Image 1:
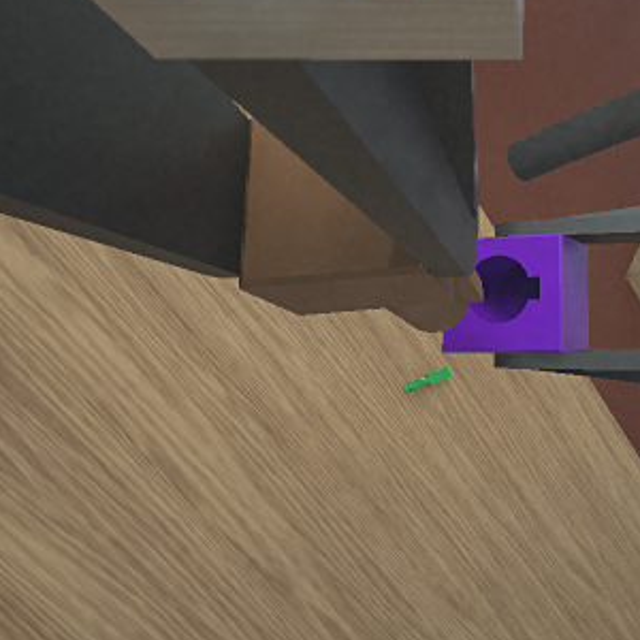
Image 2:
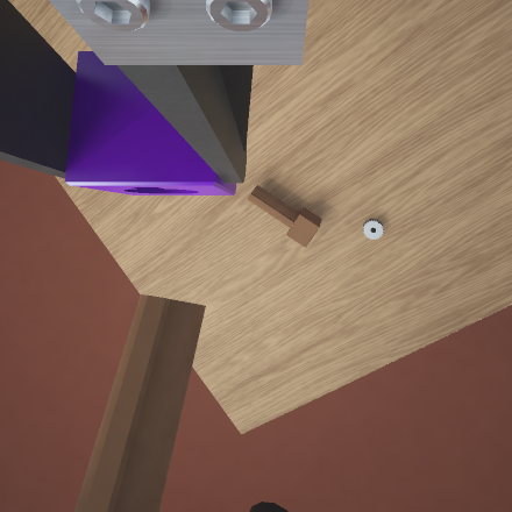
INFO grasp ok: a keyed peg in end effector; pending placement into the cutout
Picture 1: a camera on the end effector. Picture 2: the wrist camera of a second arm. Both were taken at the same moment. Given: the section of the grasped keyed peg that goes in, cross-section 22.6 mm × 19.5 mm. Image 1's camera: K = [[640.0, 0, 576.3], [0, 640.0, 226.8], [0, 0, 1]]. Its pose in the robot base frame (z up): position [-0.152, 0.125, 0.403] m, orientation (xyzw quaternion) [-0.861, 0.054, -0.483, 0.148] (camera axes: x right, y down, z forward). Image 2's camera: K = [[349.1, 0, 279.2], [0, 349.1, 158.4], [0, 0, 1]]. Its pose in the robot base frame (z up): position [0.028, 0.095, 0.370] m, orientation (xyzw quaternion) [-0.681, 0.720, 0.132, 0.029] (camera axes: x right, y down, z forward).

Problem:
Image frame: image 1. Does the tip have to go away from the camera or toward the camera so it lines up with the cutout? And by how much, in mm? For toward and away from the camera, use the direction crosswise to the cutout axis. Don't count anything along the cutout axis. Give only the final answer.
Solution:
5 mm toward
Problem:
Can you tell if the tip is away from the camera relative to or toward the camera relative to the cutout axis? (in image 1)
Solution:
away
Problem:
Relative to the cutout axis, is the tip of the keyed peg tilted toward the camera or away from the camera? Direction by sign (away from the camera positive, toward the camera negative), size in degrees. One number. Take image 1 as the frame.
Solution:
+15
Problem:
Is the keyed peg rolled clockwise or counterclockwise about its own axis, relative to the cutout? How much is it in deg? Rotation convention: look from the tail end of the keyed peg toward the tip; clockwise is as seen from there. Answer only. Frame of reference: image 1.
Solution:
6° counterclockwise
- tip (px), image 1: [434, 296]
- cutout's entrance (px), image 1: [497, 289]
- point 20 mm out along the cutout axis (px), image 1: [471, 285]
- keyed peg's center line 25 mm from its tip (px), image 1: [414, 274]
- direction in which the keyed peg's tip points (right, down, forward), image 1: [-0.02, 0.30, 0.95]
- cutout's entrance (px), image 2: [162, 191]
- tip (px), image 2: [173, 300]
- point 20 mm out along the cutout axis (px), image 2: [158, 260]
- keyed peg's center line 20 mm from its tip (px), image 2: [153, 377]
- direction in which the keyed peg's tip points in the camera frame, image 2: [0.15, -0.89, 0.43]
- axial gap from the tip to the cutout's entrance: 32 mm
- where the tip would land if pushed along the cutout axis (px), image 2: [179, 192]
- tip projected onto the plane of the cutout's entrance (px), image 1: [481, 300]
